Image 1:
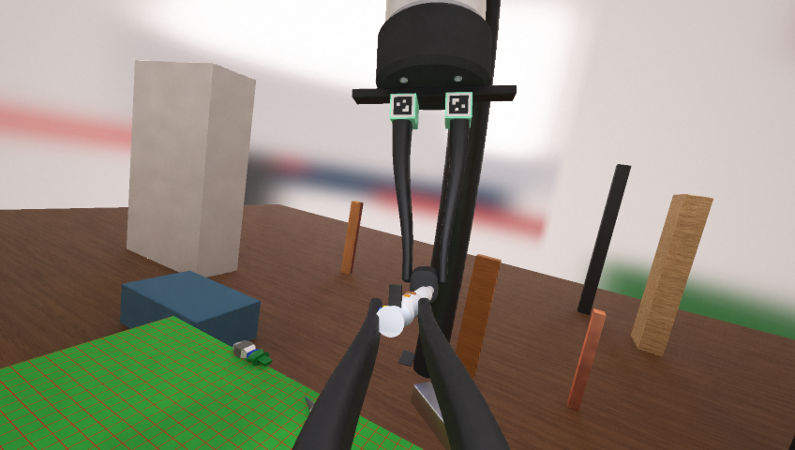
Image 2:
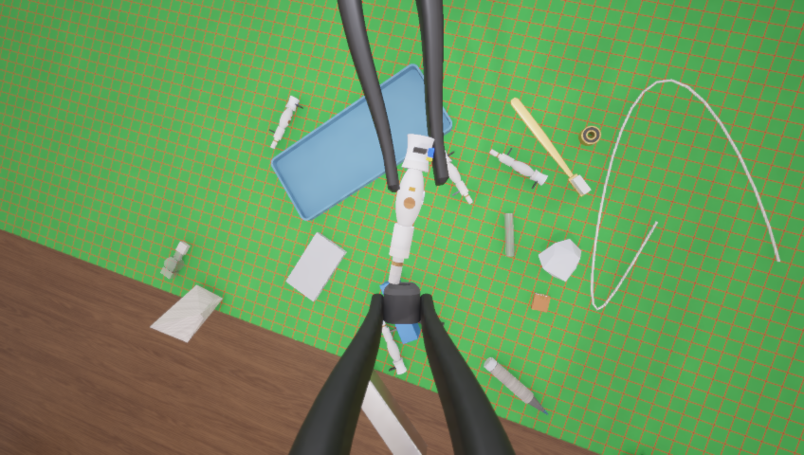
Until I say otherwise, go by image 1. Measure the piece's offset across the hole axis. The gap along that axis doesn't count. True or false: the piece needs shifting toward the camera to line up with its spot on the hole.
False
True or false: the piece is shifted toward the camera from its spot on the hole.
True
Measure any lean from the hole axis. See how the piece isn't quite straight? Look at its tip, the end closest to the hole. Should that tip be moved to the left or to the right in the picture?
Left
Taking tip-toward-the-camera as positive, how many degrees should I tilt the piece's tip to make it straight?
2 degrees
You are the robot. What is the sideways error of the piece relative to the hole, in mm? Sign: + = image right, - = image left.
+4.7 mm
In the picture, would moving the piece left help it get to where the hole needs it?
Yes
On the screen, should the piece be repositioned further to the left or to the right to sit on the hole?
It should be repositioned further to the left.
